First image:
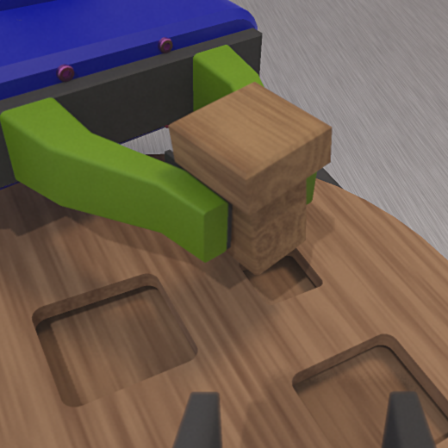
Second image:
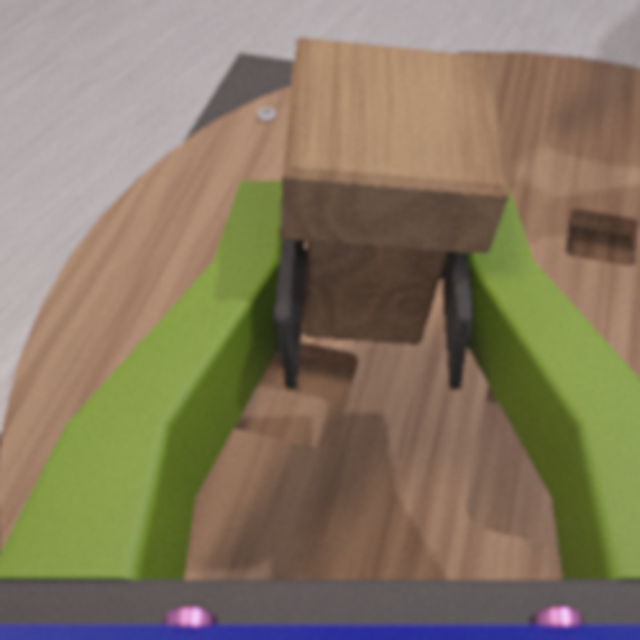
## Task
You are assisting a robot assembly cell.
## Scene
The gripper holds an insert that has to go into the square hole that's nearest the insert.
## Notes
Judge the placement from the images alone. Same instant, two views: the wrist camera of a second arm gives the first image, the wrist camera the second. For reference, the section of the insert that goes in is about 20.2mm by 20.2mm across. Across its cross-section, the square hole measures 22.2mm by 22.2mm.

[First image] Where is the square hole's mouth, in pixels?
(280, 273)
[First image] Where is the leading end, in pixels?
(259, 240)
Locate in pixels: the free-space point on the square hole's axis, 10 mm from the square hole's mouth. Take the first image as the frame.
(283, 252)
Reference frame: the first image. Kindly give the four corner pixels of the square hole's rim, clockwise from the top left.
(235, 261), (292, 242), (325, 284), (267, 307)
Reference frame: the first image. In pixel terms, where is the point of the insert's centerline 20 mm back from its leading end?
(255, 189)
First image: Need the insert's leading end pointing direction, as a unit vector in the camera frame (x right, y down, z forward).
[-0.04, 0.70, 0.71]
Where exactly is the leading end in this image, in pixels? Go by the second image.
(362, 294)
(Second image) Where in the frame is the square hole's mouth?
(291, 388)
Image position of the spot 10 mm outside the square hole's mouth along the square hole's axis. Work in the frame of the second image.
(287, 358)
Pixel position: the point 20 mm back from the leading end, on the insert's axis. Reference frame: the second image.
(376, 216)
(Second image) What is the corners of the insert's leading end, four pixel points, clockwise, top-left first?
(309, 247), (416, 255), (419, 344), (303, 336)
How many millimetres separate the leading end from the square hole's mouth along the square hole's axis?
26 mm
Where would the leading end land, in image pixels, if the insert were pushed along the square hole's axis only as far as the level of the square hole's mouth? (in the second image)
(363, 377)
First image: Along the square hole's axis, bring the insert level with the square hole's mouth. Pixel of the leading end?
(254, 297)
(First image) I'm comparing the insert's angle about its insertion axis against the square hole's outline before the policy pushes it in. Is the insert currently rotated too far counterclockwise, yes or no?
Yes.
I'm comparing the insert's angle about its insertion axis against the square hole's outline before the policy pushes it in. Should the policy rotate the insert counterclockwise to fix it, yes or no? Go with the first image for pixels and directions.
No.
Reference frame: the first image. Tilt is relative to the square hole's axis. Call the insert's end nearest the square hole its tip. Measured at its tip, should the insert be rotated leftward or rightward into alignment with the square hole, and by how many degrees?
Leftward, 6°
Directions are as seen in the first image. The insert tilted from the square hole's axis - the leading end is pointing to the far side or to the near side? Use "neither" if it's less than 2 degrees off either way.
Far side
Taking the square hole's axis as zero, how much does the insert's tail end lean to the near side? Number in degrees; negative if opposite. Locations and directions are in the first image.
4
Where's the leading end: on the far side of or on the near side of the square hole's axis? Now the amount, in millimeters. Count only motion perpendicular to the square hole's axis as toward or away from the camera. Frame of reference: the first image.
12 mm to the near side
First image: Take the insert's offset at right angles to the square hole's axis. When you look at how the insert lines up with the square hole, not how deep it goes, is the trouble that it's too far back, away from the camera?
No
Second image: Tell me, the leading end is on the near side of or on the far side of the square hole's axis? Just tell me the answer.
Far side
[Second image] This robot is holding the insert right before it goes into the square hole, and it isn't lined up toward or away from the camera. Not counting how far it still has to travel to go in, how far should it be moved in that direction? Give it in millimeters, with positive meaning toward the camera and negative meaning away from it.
+1 mm
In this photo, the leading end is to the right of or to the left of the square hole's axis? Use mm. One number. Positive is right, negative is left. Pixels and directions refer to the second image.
14
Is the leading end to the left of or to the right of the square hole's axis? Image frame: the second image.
Right
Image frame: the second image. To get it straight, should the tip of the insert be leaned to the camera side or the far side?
Lean it 3° to the camera side.
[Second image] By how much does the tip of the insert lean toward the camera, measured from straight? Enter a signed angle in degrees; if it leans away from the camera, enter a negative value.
-3°
